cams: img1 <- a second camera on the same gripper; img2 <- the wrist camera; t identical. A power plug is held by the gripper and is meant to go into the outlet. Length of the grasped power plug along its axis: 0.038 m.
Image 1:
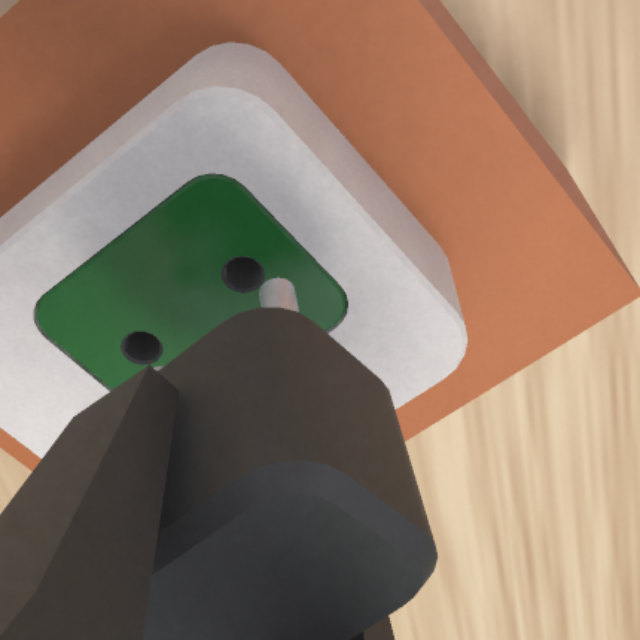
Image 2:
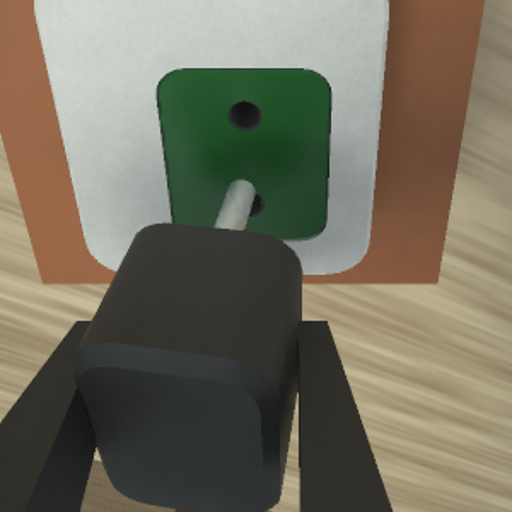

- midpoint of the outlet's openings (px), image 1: (191, 312)
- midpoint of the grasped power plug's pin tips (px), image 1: (218, 333)
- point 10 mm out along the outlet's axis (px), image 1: (181, 357)
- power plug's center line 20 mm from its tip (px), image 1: (227, 458)
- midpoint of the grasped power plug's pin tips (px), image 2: (245, 231)
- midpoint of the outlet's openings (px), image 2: (246, 162)
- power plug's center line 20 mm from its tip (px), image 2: (216, 327)
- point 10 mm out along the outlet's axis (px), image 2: (243, 195)
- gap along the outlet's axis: 11.2 mm
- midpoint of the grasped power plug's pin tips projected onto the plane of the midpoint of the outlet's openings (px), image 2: (249, 192)
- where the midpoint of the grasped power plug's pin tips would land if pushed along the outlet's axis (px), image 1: (227, 284)
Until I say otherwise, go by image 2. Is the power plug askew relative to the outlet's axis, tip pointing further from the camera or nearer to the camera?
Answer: nearer
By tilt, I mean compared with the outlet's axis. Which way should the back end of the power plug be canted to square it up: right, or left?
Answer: It should be canted right.
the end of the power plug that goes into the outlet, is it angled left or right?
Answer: right
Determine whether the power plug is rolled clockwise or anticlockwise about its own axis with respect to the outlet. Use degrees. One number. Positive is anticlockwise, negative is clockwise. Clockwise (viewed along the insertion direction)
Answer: 0.0
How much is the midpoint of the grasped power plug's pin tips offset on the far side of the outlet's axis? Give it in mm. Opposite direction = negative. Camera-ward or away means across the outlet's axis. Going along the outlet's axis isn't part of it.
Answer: +6.7
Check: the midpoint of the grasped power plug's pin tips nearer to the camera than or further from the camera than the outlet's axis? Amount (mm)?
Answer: 6.7 mm further
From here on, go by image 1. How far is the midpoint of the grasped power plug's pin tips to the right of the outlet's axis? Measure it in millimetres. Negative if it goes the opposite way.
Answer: +4.0
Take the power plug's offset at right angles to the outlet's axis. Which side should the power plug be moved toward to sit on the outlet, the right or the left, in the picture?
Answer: left
